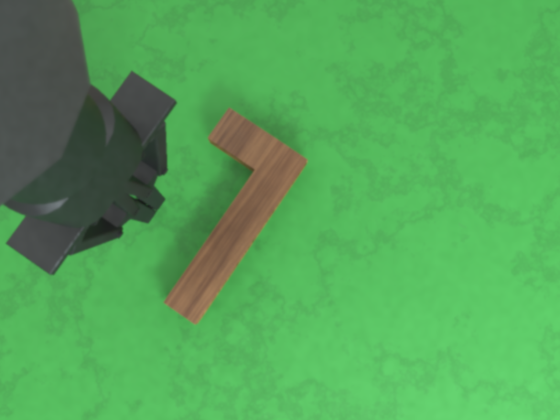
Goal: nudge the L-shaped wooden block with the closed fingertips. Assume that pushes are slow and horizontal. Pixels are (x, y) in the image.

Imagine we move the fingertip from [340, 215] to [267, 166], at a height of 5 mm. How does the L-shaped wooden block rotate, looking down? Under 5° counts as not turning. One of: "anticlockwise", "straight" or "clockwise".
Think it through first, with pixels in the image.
In the image, it goes mostly left.
The center of mass is at [238, 210].
The push's line passes above the center of mass.
Pushing left, above the center of mass, turns it counterclockwise.
Answer: anticlockwise
